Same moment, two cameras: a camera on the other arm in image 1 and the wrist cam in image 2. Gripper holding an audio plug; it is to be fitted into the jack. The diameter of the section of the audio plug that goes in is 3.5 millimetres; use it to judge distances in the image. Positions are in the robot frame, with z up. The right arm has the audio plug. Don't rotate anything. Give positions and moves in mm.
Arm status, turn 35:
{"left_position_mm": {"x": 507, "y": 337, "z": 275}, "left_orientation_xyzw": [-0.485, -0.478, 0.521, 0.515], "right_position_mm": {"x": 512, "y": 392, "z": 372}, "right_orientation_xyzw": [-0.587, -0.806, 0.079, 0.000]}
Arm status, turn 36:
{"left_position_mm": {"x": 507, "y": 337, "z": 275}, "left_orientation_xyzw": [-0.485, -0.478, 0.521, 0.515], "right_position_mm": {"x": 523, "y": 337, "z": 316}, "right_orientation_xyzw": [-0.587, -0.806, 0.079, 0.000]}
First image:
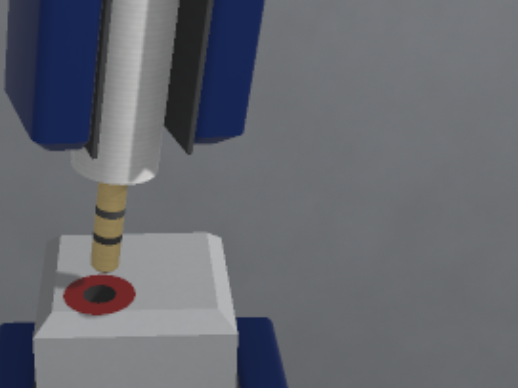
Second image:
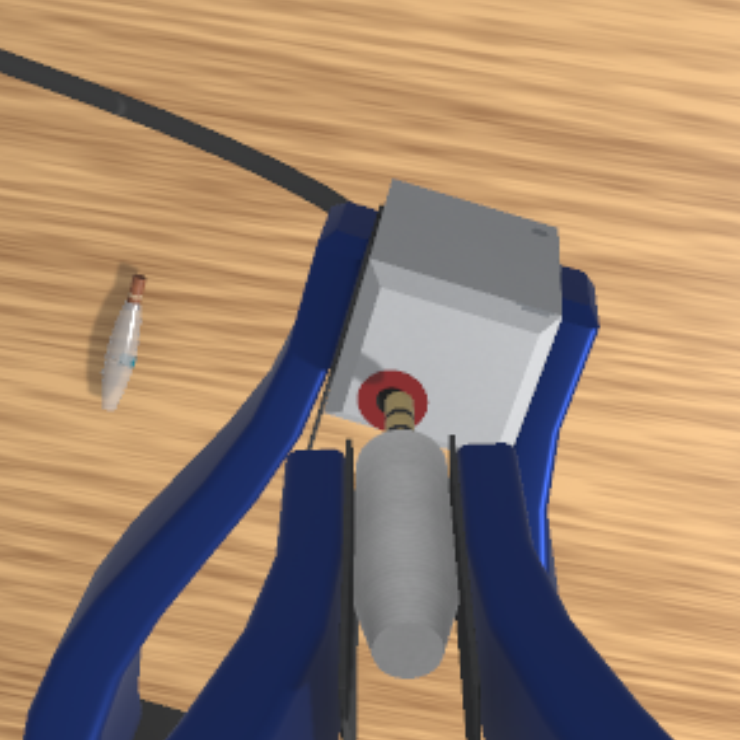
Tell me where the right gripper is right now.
{"x": 523, "y": 337, "z": 316}

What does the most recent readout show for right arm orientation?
[-0.587, -0.806, 0.079, 0.000]
